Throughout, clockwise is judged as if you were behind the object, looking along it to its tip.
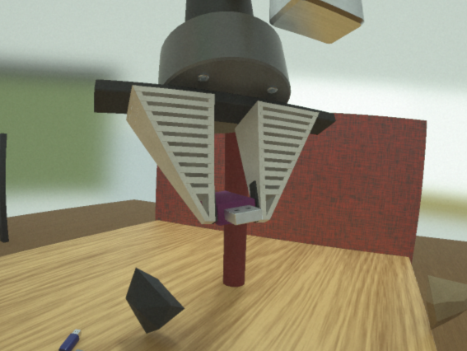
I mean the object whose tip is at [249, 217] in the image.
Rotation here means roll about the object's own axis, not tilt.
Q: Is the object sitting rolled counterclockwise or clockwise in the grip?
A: Clockwise
